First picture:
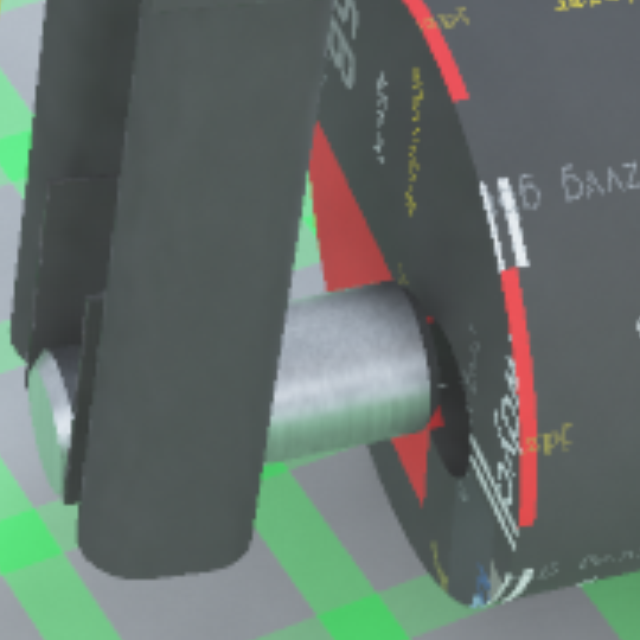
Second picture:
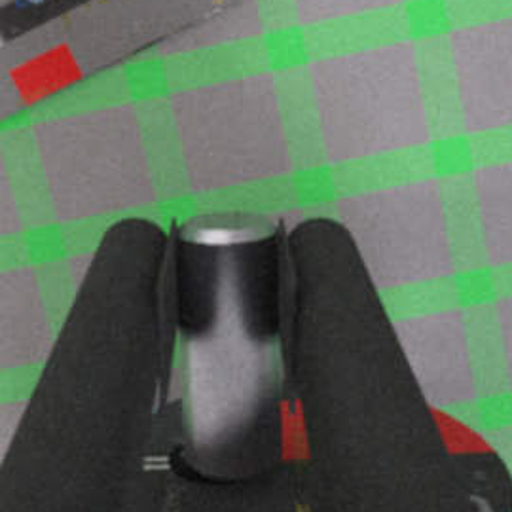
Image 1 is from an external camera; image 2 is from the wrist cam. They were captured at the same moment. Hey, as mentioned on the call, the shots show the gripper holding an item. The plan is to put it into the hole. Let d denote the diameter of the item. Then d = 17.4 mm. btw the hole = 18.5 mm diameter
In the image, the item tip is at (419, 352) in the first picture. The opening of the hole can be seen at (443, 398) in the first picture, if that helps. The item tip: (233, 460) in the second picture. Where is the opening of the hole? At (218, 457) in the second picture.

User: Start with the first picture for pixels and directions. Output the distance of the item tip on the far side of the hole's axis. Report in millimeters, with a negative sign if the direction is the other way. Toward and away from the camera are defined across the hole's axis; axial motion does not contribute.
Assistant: -1.6

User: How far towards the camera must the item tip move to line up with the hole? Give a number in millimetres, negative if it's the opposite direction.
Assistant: -1.6

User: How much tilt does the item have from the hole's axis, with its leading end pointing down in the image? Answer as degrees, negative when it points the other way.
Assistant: 0
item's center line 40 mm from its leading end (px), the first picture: (74, 424)
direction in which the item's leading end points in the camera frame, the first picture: [0.95, -0.17, 0.28]
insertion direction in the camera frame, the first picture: [0.94, -0.17, 0.29]
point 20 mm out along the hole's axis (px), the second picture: (213, 353)
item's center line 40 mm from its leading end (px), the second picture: (226, 240)
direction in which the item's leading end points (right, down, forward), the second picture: [0.03, 0.99, 0.17]
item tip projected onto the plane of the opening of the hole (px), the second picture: (234, 470)
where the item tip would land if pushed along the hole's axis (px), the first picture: (437, 349)
